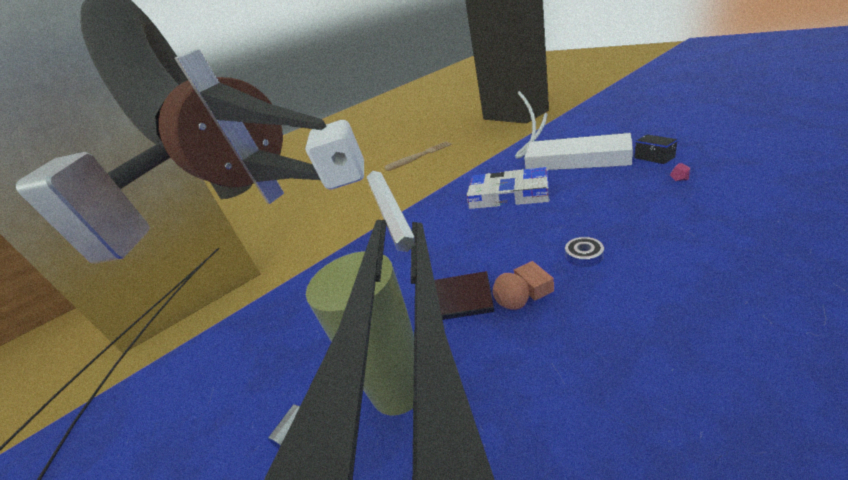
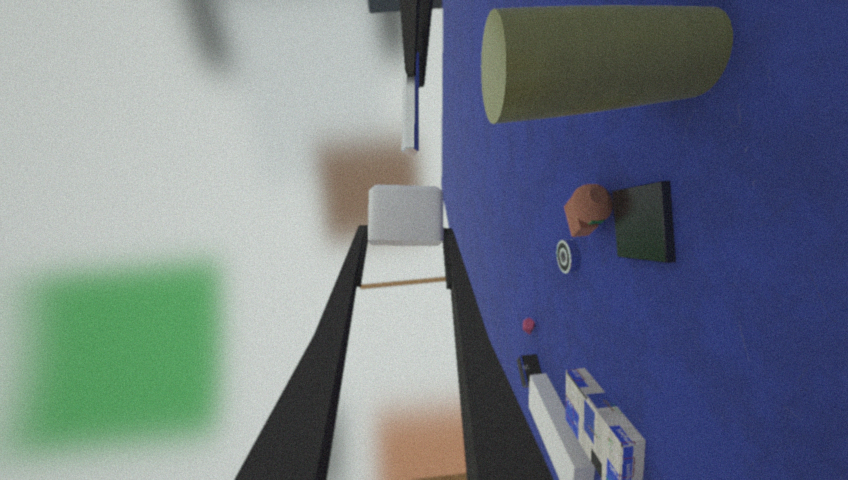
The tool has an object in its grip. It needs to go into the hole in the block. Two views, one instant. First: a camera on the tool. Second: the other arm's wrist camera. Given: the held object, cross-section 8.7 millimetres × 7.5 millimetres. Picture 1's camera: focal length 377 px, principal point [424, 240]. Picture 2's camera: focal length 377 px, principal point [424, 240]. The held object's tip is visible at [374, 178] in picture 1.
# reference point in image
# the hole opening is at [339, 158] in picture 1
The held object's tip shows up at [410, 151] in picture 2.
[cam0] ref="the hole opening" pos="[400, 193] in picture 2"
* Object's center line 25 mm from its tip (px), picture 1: [385, 200]
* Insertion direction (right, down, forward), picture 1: [-0.13, -0.61, 0.78]
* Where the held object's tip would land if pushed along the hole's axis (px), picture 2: [409, 201]
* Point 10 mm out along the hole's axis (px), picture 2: [400, 171]
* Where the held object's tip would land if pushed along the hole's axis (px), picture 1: [373, 156]
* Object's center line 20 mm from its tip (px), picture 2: [410, 117]
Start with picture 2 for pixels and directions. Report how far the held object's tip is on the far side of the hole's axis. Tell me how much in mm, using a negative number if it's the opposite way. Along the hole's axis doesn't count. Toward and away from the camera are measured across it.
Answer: +18.5
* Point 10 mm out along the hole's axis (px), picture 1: [338, 166]
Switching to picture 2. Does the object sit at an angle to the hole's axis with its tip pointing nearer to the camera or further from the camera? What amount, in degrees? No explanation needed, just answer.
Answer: 10° nearer
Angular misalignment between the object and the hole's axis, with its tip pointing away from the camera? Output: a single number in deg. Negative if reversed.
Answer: -10
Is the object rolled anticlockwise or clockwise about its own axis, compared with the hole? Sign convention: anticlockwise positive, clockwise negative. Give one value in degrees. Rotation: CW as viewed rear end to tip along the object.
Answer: -7
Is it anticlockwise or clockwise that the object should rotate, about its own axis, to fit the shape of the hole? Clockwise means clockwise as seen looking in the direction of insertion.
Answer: Anticlockwise
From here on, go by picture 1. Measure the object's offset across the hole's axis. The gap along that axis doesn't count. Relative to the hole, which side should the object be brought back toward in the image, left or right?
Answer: Left
